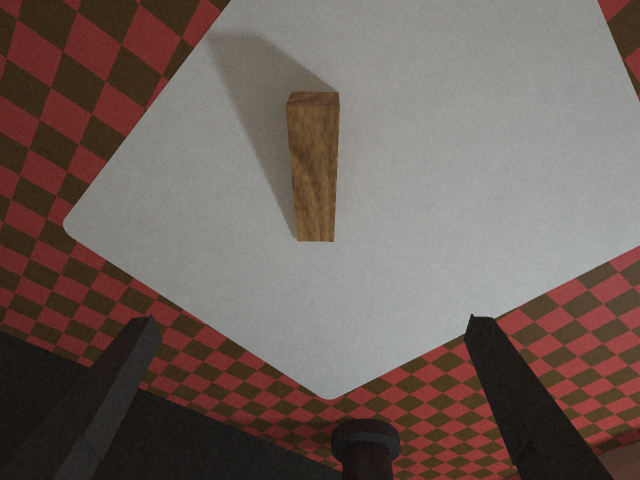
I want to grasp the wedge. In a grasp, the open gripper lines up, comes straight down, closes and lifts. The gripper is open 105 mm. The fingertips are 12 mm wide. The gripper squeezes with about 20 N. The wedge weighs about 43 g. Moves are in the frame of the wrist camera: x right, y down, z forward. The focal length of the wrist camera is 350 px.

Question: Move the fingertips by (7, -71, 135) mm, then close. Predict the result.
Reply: It's held firmly, and lifts cleanly.

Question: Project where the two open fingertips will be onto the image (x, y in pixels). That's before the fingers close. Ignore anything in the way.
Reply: (252, 183) and (397, 181)

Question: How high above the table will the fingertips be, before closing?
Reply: 7 mm

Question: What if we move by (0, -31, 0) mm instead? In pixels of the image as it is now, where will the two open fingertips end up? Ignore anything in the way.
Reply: (157, 236) and (466, 233)
